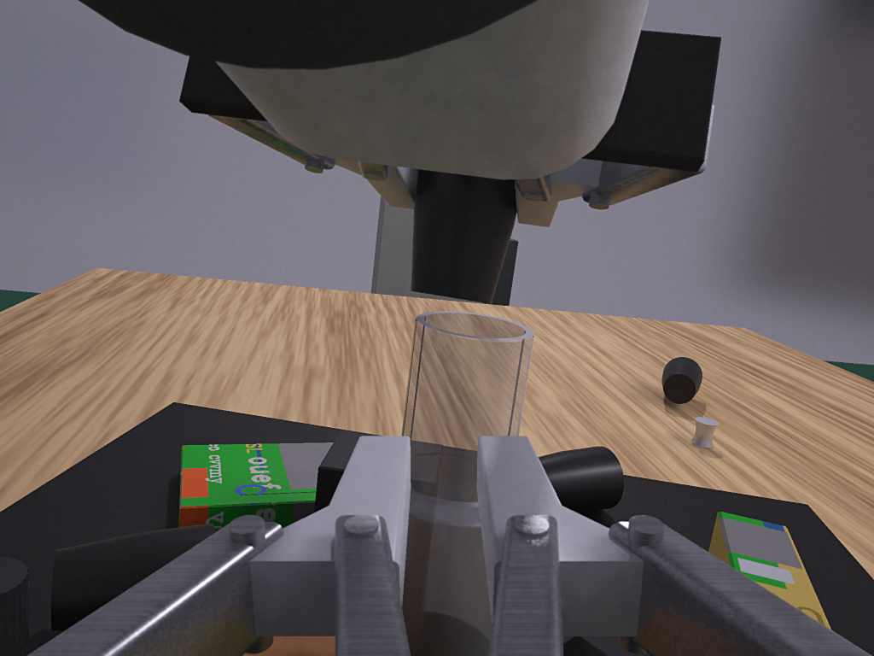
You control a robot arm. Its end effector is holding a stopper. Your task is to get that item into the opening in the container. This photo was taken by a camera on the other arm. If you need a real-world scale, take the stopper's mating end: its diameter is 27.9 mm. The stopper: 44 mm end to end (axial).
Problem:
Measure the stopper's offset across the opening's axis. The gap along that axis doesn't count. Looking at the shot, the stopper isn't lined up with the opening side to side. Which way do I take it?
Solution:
Right
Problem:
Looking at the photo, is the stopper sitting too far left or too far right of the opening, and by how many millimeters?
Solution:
Too far left, 7.6 mm
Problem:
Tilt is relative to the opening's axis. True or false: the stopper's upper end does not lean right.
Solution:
false
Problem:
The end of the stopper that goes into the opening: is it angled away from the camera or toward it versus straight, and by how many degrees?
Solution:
Toward the camera, 10.4°
